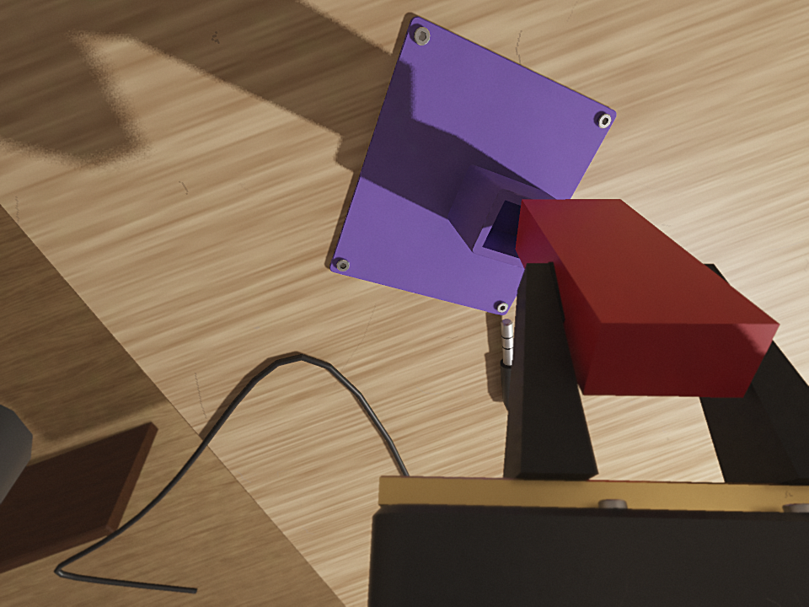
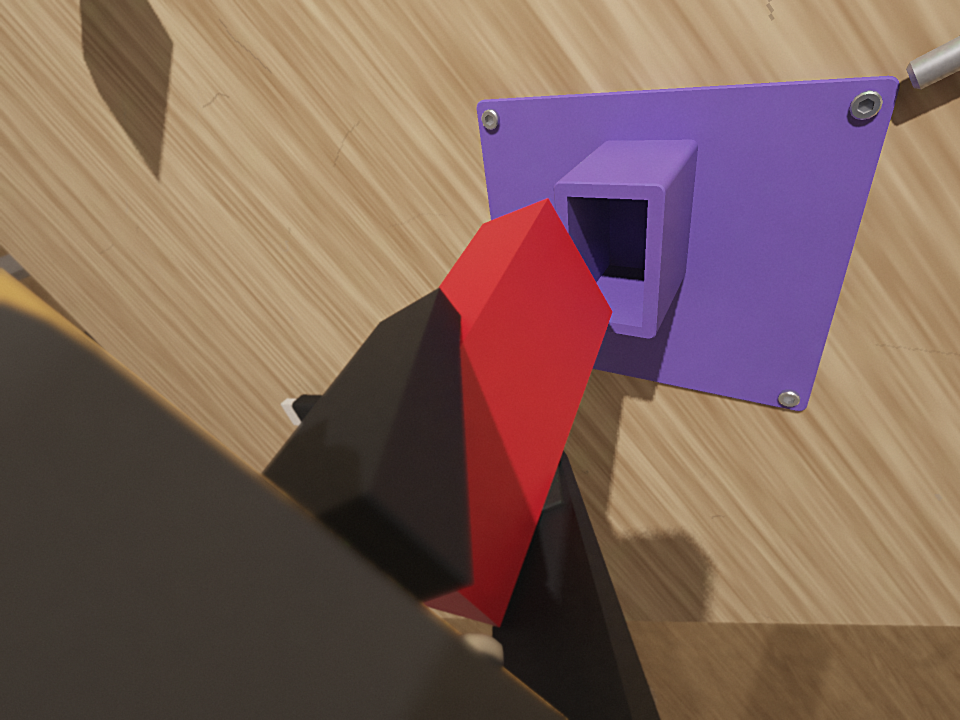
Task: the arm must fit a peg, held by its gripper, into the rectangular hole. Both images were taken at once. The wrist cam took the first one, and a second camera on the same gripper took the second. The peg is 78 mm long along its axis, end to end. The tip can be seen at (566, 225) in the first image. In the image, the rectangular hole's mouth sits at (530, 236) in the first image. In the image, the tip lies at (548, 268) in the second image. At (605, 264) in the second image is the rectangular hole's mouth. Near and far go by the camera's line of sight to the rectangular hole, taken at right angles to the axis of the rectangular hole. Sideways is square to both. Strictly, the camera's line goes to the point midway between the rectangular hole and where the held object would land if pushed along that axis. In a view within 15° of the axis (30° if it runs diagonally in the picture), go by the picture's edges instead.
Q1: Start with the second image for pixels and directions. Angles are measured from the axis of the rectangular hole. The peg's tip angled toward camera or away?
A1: toward
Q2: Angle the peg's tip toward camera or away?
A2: away
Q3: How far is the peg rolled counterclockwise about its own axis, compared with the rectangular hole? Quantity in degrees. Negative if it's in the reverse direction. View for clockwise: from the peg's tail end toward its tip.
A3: 22
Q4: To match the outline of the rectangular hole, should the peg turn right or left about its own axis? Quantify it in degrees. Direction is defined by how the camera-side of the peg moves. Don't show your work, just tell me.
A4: 22 degrees right
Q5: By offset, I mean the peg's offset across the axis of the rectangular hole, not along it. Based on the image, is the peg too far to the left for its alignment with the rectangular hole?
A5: Yes
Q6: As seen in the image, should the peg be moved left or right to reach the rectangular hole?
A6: Right
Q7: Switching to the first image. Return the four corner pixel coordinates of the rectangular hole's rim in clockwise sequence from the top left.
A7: (504, 200), (579, 226), (554, 269), (482, 246)
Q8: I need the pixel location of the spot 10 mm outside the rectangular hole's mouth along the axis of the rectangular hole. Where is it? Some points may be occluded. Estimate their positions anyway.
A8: (542, 246)
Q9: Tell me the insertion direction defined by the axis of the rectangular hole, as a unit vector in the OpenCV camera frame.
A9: [-0.17, -0.50, 0.85]
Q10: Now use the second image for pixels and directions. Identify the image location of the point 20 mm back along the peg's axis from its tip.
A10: (521, 321)
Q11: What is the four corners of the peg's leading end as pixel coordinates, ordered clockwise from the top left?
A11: (482, 223), (548, 197), (612, 311), (548, 324)
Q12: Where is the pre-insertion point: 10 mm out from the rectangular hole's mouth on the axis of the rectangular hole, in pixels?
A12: (592, 282)
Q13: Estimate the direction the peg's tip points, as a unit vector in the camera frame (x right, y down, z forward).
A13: [0.39, -0.70, 0.60]
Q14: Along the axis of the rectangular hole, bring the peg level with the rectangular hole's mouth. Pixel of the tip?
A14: (566, 248)
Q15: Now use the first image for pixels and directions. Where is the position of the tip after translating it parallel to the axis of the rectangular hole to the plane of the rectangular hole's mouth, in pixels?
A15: (551, 214)
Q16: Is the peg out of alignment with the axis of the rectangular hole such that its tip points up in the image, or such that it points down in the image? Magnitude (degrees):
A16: 7 degrees up
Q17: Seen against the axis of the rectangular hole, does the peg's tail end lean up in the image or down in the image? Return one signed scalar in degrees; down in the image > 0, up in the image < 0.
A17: 7
